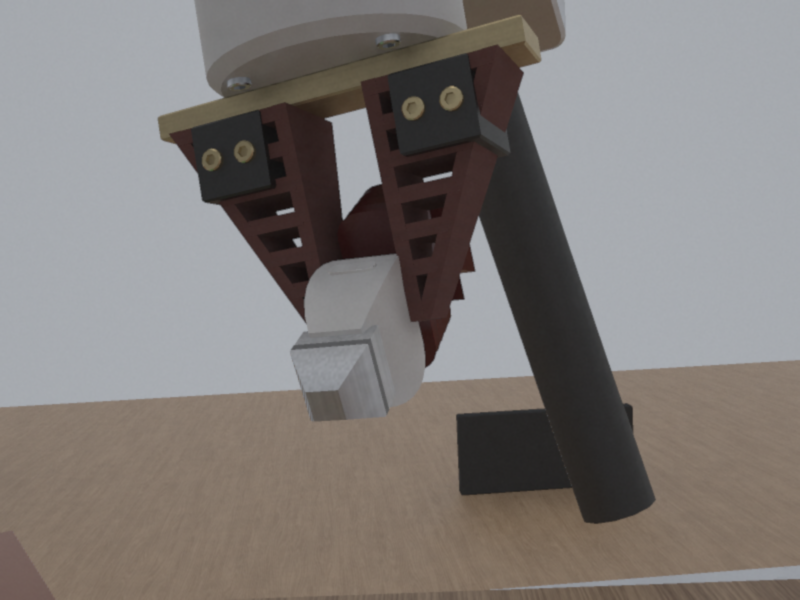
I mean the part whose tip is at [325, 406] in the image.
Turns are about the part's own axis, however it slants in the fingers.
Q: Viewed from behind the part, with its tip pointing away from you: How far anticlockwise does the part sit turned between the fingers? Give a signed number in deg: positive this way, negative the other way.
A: 5
